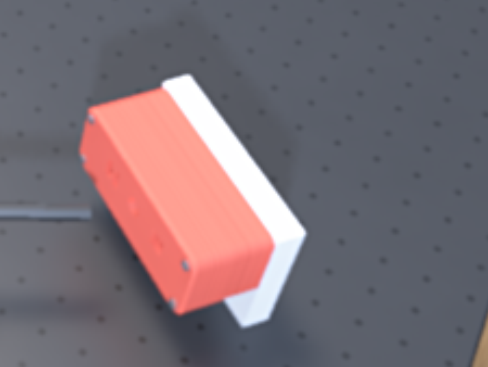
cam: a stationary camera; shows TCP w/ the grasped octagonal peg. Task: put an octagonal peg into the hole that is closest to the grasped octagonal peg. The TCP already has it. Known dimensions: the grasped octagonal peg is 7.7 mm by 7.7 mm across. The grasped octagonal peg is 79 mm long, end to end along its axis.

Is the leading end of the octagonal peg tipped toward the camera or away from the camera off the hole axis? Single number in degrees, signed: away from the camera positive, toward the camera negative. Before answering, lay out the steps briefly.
If it were straight, the octagonal peg would be seen about 68° from end-on
It's seen about 80° from end-on
Its rear end leans 80 - 68 = 12° away from the camera, so its leading end points toward the camera
Answer: -12
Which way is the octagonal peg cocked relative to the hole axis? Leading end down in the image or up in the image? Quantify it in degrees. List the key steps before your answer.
Leading end at (89, 213)
30 mm back along its center line: (25, 211)
If it were straight, that would be at (31, 230)
The difference has a component of 19.7 px up in the image
At about 2.17 px/mm, that's 19.7 / 2.17 = 9.1 mm
Its rear end leans asin(9.1 / 30) = 18° that way, so its leading end points down in the image
Answer: 18° down
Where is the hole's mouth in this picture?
(133, 207)
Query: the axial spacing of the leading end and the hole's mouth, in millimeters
22.0
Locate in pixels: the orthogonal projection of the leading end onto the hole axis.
(92, 219)
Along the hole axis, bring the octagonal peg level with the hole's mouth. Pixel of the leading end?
(131, 200)
